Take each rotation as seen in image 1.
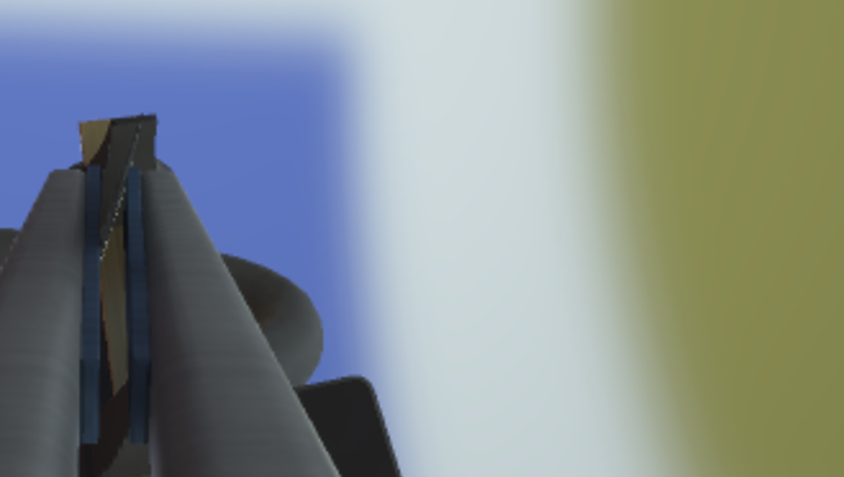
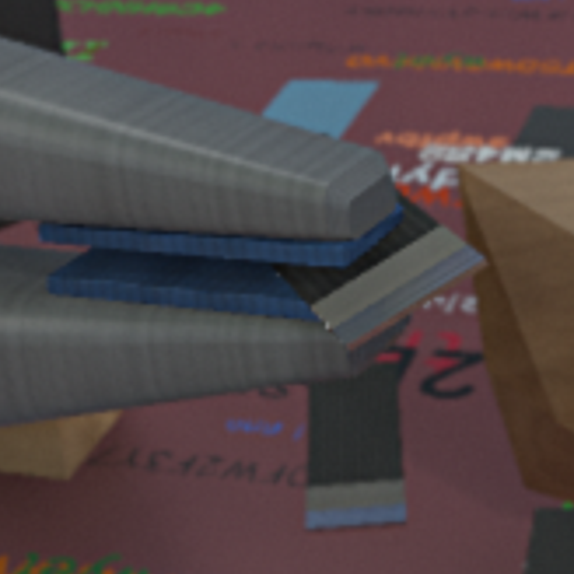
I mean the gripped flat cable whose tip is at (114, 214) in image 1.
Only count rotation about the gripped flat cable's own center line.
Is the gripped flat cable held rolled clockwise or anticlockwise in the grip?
Clockwise
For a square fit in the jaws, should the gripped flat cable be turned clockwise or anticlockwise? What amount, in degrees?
Anticlockwise, 19 deg
